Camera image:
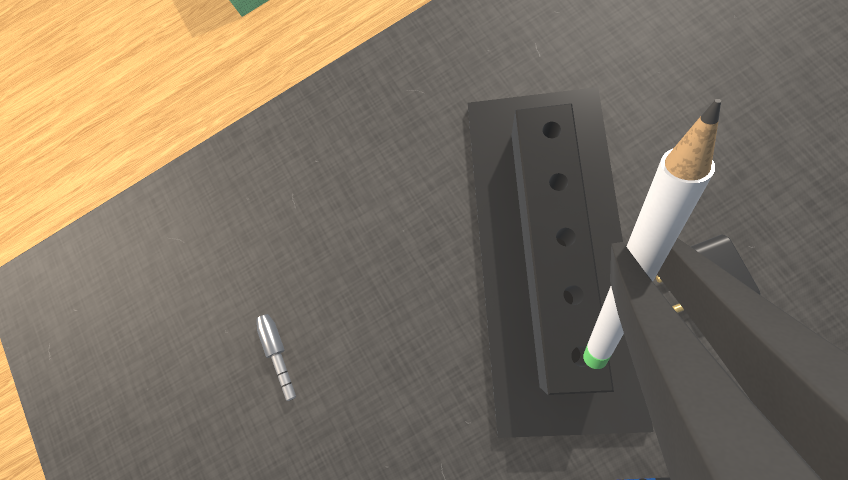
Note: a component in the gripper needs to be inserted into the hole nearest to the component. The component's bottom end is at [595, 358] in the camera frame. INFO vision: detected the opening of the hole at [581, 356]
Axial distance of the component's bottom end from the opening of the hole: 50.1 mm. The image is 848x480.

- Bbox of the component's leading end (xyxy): [585, 350, 604, 367]
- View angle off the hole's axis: 12°
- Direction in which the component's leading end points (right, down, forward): [0.17, 0.54, 0.82]
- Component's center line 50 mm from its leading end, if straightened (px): [638, 368]
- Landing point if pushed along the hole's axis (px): [570, 353]
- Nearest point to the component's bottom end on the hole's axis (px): [609, 363]
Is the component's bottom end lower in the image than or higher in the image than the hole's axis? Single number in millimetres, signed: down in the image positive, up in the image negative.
-1.7
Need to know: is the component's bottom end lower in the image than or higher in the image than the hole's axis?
Higher
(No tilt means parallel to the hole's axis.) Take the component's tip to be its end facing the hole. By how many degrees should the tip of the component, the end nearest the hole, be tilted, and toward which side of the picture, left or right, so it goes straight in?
3° to the left
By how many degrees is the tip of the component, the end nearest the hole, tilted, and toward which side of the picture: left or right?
3° to the right
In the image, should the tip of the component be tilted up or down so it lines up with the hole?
up
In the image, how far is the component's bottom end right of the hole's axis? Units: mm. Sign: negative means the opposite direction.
-5.5
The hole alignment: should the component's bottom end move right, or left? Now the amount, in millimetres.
Right, 5.5 mm
